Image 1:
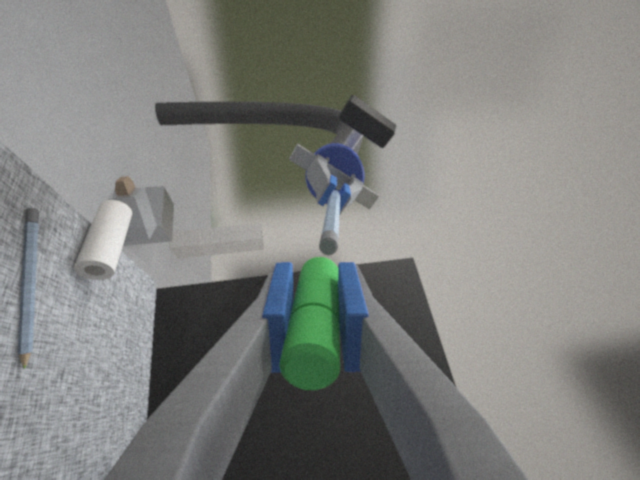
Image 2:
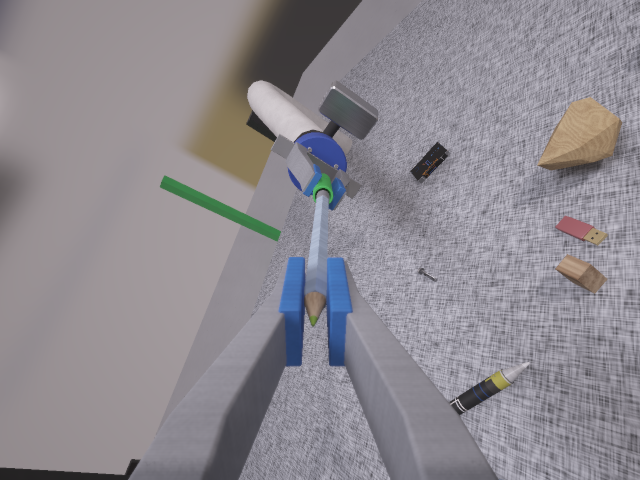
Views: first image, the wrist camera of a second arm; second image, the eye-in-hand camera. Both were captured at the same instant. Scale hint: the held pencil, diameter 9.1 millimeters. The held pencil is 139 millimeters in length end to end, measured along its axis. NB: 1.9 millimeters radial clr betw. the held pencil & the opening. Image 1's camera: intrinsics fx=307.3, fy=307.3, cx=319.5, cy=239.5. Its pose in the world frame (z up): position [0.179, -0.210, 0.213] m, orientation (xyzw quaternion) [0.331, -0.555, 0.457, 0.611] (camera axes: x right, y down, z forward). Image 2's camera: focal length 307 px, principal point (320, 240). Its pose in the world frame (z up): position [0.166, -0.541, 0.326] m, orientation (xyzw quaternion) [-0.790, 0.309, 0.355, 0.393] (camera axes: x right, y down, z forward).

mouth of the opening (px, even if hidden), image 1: (319, 273)
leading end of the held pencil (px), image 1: (328, 247)
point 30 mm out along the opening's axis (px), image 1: (323, 245)
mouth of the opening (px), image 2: (323, 196)
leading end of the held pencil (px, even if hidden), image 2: (323, 195)
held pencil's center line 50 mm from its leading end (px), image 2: (321, 221)
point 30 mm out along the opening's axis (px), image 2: (323, 207)
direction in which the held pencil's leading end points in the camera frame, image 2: [0.03, -0.42, 0.91]
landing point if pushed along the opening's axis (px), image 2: (322, 189)
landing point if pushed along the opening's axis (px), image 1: (327, 265)
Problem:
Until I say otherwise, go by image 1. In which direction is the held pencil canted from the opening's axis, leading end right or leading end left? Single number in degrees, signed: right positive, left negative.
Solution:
-1
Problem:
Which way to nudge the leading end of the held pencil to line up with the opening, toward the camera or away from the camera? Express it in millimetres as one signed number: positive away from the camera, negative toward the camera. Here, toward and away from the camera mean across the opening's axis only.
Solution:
4.3
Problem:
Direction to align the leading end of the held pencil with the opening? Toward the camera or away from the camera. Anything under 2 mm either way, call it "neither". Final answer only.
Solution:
away
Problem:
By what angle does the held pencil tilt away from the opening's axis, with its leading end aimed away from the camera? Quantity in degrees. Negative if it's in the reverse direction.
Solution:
-3
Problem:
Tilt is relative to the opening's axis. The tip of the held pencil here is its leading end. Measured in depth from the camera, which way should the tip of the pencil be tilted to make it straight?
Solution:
Away from the camera
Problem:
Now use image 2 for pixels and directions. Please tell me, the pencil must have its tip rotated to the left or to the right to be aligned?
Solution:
To the left.
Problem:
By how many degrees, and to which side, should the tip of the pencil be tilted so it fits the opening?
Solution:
2° to the left
